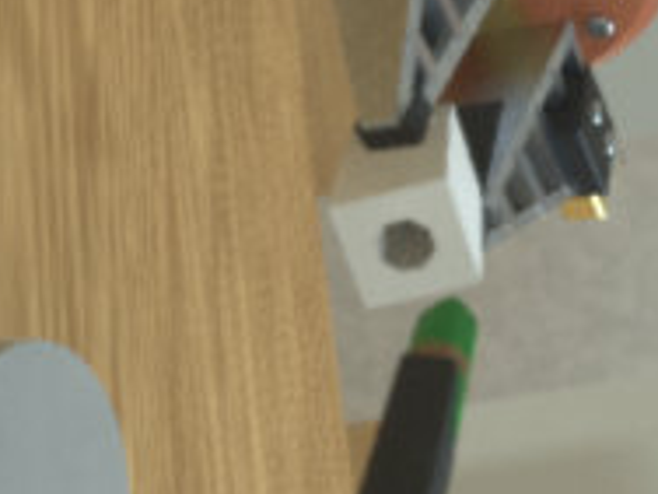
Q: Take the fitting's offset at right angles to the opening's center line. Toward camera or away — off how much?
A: 3.4 mm away from the camera.
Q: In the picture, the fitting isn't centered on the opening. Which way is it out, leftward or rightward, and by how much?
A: Rightward, 6.2 mm
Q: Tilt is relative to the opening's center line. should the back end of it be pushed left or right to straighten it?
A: right
